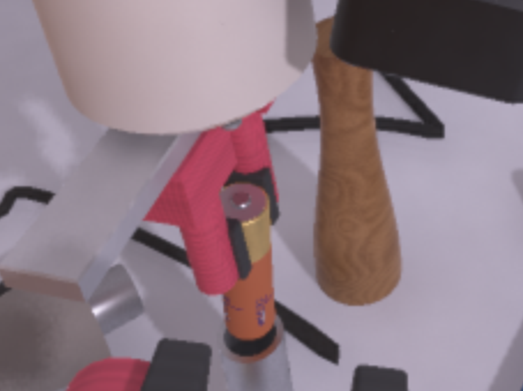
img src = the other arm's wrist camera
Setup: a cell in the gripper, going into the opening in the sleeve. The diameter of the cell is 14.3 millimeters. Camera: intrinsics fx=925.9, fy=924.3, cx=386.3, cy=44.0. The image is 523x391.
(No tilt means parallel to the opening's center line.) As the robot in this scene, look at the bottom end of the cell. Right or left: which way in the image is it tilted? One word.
left
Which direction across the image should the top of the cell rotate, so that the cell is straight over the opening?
Left
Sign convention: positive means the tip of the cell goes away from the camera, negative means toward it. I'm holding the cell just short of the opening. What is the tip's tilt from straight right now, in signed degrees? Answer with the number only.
2
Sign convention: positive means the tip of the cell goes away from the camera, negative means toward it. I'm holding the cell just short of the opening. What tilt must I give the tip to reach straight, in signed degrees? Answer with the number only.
-2
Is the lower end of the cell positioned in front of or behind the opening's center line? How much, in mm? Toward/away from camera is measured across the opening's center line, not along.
Behind, 2.6 mm
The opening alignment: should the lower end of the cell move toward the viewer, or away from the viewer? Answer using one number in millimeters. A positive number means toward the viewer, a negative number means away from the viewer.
2.6
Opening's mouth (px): (250,333)
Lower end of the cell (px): (250,318)
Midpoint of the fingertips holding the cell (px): (240,242)
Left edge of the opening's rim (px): (223,340)
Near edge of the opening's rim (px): (254,355)
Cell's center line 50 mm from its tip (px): (240,202)
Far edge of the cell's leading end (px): (246,298)
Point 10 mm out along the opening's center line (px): (245,312)
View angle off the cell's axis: 35°
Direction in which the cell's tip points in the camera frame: [-0.05, 0.78, 0.63]
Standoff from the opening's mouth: 3.5 mm
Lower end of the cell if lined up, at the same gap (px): (248,326)
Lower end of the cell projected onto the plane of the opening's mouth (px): (251,325)
